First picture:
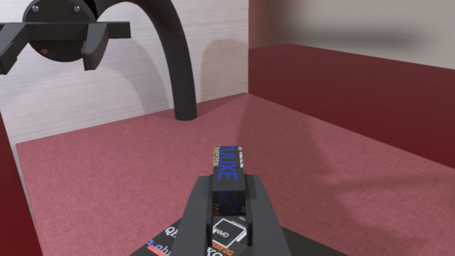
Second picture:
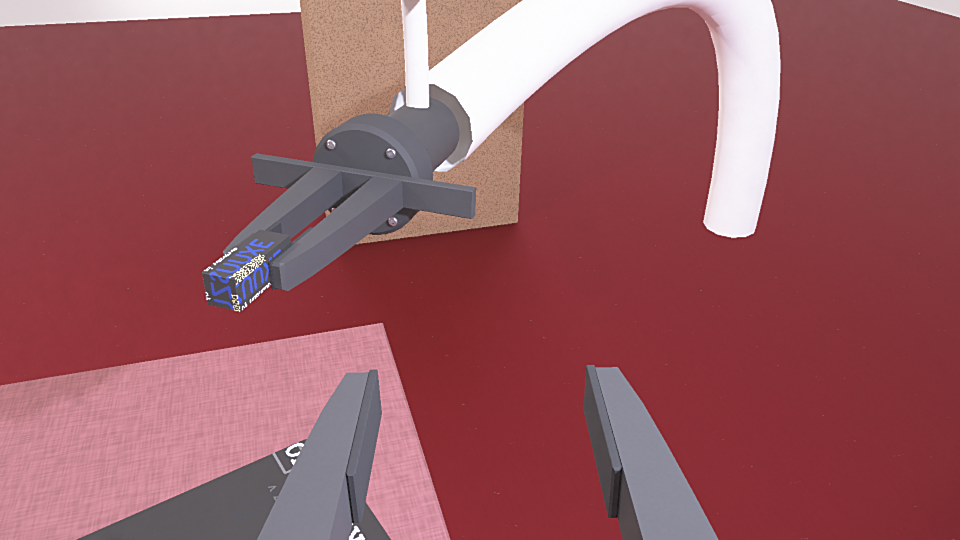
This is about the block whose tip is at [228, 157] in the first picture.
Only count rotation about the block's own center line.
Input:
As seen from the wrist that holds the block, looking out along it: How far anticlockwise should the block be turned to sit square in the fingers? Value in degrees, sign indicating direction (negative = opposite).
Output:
0
